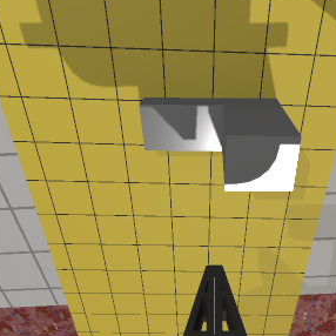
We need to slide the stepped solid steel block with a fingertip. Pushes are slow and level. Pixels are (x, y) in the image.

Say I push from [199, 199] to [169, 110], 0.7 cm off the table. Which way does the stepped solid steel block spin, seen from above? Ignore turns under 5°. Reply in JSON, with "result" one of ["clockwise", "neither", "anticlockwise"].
{"result": "clockwise"}
